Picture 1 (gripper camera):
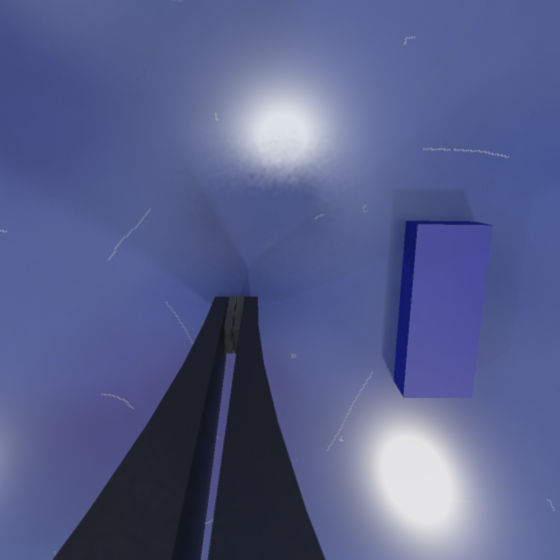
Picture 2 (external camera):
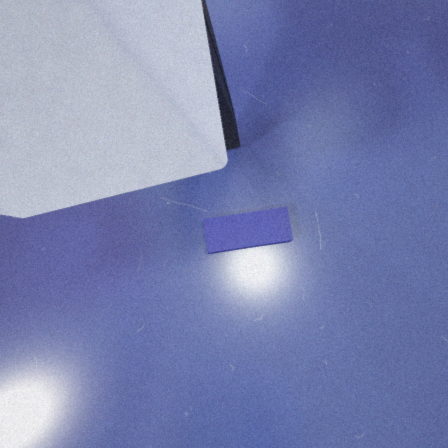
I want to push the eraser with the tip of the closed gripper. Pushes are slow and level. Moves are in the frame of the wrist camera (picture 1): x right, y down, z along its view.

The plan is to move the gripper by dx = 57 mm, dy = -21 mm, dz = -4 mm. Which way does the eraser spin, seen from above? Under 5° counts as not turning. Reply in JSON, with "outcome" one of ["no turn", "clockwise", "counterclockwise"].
{"outcome": "clockwise"}

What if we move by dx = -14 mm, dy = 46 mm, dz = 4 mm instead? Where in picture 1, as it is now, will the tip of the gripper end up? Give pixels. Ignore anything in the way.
(190, 461)

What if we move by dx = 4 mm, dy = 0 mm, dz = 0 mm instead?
(251, 307)

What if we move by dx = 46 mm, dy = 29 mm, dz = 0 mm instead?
(395, 406)

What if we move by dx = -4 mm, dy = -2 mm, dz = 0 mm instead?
(223, 299)

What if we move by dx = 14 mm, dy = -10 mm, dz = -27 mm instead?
(287, 270)
